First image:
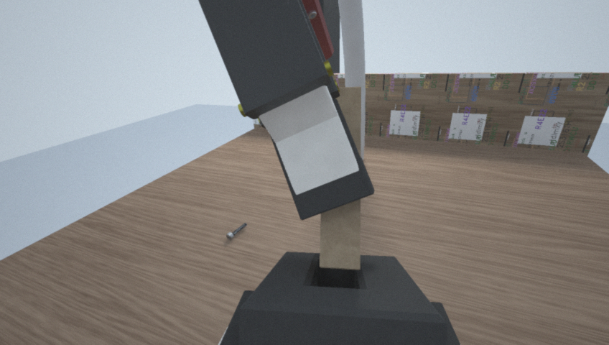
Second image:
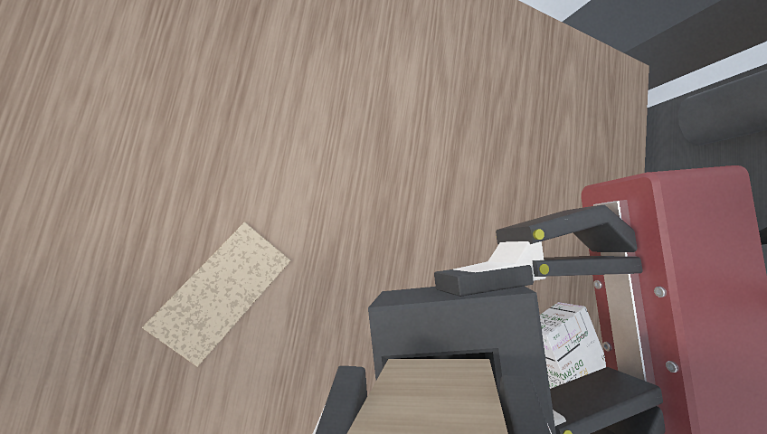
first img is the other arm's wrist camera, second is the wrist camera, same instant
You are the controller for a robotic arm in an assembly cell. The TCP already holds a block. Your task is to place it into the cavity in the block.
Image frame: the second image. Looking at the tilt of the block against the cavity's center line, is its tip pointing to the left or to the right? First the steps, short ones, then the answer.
Tip at (438, 378)
30 mm back along its center line: (433, 419)
If it were straight, that would be at (441, 419)
The difference has a component of 7.5 px to the left
At about 3.44 px/mm, that's 7.5 / 3.44 = 2.2 mm
Its back end leans asin(2.2 / 30) = 4° that way, so its tip points to the right
So: Right
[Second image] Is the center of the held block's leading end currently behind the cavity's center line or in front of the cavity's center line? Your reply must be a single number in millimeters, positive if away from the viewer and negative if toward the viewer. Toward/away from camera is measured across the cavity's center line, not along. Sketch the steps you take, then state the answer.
The second image: tip at (438, 378), cavity at (442, 380)
The first image: tip at (341, 259), cavity at (335, 268)
Let g be the gap along the axis, d the offset away from the second image's camera, and s the offset to the right in the second image
s ≈ -1.1 mm
In the second image it looks -0.9 mm out along the axis: 0.37 g + 0.93 d + 0.01 s = -0.9
In the first image it looks 3.6 mm out along the axis: 0.96 g + 0.02 d - 0.28 s = 3.6
Solving: g = 3.5 mm, d = -2.3 mm
So: -2.3
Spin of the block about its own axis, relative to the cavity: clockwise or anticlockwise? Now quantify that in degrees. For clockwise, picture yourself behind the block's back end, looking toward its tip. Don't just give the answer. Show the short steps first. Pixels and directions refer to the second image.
Across its tip, its midline runs from (390, 377) to (489, 378)
Matched to the cavity, that would run from (391, 379) to (489, 376)
So it's rolled about 2° clockwise
So: Clockwise, 2°
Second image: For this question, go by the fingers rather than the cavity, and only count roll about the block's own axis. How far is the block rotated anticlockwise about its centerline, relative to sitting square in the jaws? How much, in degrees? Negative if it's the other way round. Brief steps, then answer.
Across its tip, its midline runs from (390, 377) to (489, 378)
Square in the fingers, that would run from (390, 373) to (489, 382)
So it's rolled about 5° anticlockwise
So: +5
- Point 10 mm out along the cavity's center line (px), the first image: (335, 243)
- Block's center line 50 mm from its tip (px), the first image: (343, 143)
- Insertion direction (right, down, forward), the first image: [-0.01, 1.00, -0.04]
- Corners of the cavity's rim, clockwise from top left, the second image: (386, 360), (493, 353), (499, 401), (391, 407)
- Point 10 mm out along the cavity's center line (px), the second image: (442, 392)
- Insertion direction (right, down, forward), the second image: [0.13, 0.04, 0.99]
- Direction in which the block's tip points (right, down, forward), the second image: [0.21, 0.04, 0.98]
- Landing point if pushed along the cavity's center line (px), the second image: (438, 374)
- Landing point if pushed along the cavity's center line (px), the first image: (341, 267)
